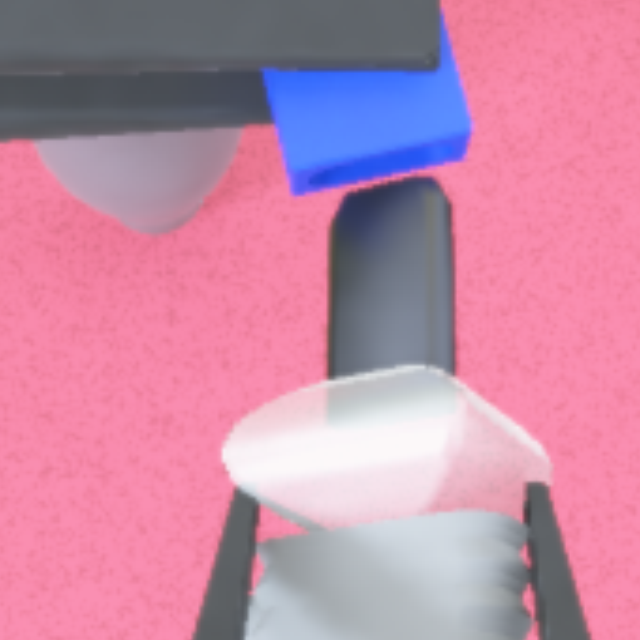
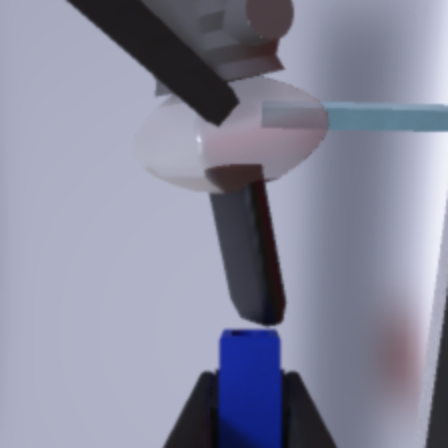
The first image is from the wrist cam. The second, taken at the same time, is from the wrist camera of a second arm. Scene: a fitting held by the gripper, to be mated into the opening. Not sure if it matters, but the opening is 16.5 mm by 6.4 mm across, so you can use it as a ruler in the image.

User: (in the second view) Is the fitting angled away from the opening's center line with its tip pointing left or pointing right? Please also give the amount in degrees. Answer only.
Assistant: 11° right
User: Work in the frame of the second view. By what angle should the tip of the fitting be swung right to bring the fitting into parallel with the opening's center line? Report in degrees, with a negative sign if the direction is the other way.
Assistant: -11
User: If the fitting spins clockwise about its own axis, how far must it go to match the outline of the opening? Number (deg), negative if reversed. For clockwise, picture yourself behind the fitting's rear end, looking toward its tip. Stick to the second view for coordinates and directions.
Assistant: 29
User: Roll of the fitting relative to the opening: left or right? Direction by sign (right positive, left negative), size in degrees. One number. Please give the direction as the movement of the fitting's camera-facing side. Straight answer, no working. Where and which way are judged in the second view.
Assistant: 29
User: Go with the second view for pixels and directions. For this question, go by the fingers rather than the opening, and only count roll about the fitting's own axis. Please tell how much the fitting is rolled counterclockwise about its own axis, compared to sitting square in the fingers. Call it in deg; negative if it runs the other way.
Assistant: 27
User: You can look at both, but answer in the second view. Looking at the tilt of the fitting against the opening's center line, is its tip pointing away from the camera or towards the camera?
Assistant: away
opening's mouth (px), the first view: (381, 165)
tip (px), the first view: (390, 190)
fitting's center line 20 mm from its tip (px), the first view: (390, 358)
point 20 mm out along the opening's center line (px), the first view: (425, 339)
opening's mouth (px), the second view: (249, 332)
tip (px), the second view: (261, 318)
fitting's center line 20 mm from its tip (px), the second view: (239, 206)
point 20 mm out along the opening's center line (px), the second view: (249, 216)
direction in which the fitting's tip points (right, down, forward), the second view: [0.19, 0.93, 0.31]
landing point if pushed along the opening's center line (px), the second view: (261, 332)
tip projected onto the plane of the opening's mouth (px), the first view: (385, 170)
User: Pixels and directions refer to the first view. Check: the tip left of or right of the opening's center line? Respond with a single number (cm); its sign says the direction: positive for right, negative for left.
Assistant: 0.03
